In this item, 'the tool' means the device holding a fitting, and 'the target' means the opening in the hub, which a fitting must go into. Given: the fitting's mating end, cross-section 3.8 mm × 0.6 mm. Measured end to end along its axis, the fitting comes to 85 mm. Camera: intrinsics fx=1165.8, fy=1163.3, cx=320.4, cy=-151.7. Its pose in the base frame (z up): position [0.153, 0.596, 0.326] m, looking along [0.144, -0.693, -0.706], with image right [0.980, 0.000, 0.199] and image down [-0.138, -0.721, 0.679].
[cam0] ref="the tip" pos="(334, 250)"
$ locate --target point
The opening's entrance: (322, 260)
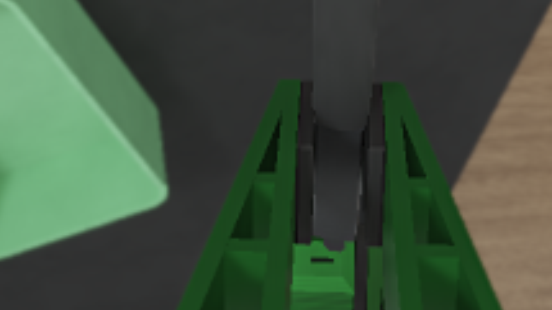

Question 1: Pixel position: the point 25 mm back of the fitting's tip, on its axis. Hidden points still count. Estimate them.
(337, 184)

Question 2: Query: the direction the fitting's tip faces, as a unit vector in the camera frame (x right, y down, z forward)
[-0.01, 0.68, 0.73]

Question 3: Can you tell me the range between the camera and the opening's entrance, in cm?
21.9 cm

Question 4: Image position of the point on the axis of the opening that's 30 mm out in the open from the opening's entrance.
(324, 180)

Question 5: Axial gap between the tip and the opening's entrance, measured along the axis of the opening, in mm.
3 mm

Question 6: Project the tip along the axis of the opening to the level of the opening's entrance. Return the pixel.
(334, 257)

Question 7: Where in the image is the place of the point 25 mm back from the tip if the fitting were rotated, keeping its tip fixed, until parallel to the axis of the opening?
(337, 184)

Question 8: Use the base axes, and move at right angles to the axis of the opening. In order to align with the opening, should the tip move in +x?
no

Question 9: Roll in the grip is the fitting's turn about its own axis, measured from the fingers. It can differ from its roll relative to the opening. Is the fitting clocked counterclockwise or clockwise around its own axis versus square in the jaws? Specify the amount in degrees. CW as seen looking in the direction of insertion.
Unclear from this view: probably between 15° clockwise and 15° counterclockwise. A closer look or another angle would help.

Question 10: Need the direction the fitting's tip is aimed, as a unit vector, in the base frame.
[0.00, -1.00, -0.06]

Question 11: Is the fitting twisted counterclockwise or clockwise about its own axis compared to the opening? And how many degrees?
Can't tell exactly from this view: somewhere between 15° clockwise and 14° counterclockwise. A closer look or another angle would help.

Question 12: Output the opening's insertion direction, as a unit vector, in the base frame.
[0.00, -1.00, -0.06]

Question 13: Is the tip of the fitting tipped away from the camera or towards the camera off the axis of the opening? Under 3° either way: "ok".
ok
